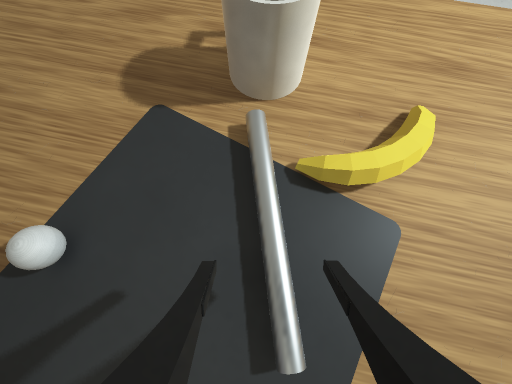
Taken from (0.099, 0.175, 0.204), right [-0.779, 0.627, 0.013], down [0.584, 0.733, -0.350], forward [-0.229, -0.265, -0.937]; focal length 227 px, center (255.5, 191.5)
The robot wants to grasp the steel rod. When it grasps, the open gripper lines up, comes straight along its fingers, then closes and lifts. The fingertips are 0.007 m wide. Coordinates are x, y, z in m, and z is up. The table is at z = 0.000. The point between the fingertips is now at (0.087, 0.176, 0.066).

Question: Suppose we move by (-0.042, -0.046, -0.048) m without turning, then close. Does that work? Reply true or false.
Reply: false

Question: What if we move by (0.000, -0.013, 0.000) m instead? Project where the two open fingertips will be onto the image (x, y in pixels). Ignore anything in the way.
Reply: (204, 247) and (308, 247)

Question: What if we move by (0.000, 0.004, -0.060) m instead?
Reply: (230, 272) and (305, 271)

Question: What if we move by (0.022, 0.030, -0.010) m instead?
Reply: (218, 335) and (328, 334)

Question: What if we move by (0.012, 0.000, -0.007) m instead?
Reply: (202, 278) and (305, 278)
